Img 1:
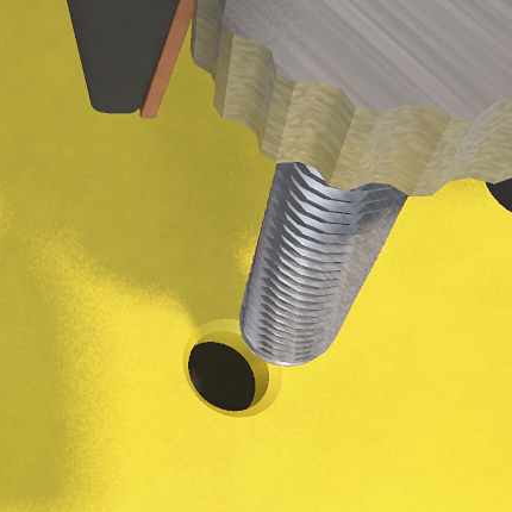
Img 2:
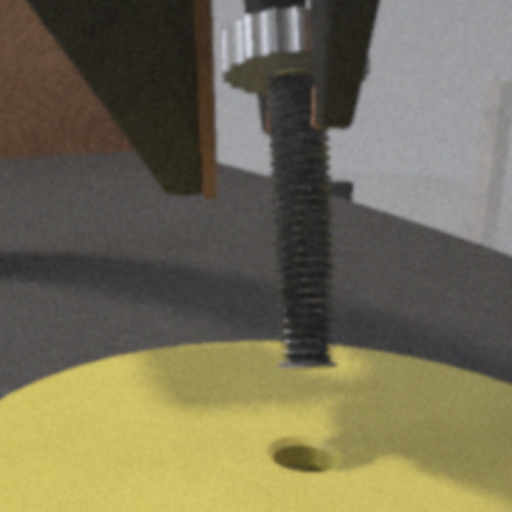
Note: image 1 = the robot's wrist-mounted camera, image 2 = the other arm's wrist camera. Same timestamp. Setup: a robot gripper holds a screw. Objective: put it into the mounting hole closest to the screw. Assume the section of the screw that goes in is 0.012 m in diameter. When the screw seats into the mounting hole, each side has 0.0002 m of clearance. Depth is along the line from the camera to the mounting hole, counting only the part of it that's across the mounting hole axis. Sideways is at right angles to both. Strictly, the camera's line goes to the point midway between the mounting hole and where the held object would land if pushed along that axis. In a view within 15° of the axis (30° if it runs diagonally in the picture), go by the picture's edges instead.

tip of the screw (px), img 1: [286, 324]
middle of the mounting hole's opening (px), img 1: [233, 367]
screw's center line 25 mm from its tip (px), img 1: [322, 230]
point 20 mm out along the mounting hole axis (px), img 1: [304, 311]
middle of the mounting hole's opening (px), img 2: [304, 453]
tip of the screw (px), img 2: [307, 367]
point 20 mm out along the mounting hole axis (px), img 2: [315, 359]
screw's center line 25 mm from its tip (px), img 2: [303, 236]
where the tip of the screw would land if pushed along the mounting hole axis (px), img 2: [298, 451]
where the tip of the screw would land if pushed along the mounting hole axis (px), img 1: [225, 372]

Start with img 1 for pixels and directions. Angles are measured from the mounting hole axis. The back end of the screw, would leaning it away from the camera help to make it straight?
Yes

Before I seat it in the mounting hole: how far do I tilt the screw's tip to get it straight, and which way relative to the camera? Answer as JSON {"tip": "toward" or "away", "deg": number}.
{"tip": "toward", "deg": 17}

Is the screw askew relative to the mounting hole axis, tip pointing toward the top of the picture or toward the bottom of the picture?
down

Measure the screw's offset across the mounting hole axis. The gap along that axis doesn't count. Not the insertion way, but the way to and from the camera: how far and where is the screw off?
1.5 mm too close to the camera

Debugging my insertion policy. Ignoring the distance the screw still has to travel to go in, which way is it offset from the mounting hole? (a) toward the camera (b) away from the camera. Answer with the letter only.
a

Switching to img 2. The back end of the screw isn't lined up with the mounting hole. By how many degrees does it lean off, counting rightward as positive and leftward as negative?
-8°

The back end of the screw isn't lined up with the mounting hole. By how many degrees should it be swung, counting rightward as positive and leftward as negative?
+8°
